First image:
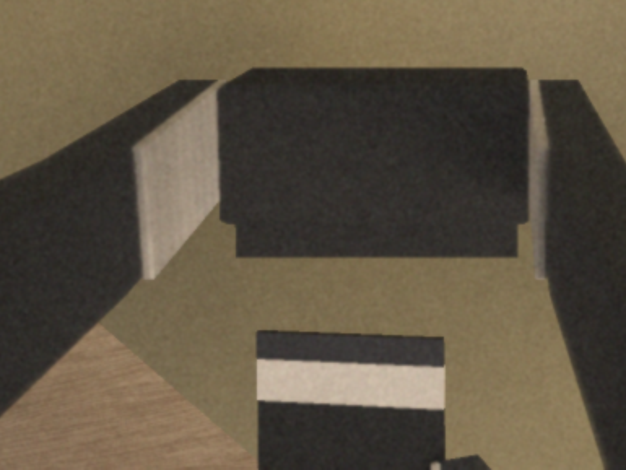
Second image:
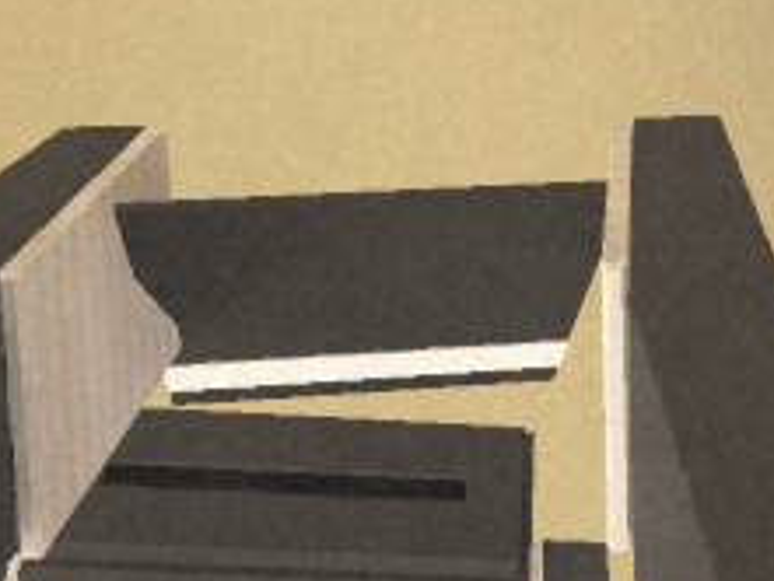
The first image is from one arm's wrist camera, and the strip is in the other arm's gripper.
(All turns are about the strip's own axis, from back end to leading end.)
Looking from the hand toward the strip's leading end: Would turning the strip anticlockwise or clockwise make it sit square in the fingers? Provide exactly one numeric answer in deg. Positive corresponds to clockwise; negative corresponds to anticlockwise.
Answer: 6
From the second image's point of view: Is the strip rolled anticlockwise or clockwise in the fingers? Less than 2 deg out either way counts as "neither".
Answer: anticlockwise
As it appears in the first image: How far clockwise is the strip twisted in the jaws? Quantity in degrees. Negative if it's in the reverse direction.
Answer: 6
